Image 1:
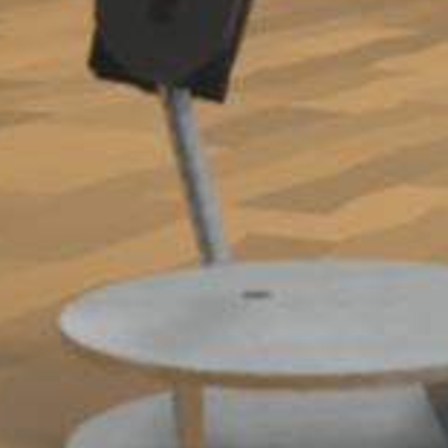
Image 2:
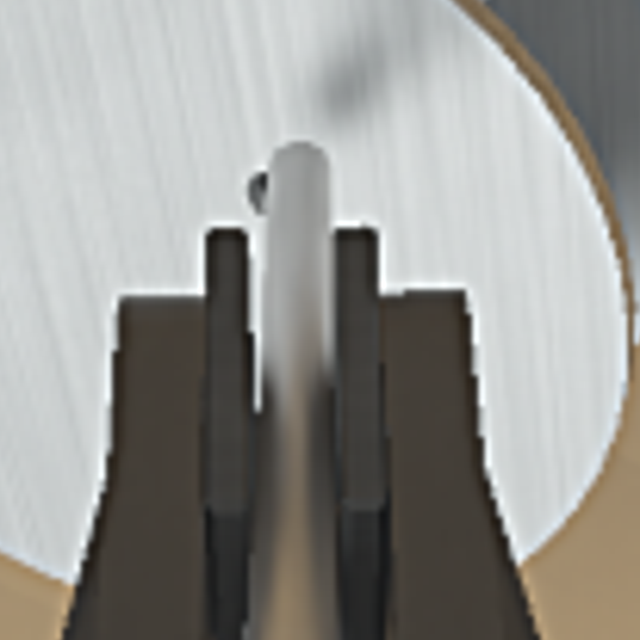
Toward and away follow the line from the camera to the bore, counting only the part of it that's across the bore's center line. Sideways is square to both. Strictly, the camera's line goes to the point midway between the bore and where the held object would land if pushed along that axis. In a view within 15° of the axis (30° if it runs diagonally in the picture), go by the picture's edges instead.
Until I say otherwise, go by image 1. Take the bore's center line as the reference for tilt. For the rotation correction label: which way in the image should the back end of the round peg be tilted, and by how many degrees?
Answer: Right, 12°
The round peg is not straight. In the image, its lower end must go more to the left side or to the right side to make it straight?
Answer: left
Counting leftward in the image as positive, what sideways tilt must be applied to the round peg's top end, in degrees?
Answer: -12°
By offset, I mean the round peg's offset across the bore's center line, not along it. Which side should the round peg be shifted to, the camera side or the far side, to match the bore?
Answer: The camera side, 3.4 mm.
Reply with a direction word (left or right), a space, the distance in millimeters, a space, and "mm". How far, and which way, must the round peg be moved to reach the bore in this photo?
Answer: right 5.5 mm
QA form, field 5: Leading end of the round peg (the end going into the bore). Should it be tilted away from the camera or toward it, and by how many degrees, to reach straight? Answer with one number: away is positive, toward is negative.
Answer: 19°
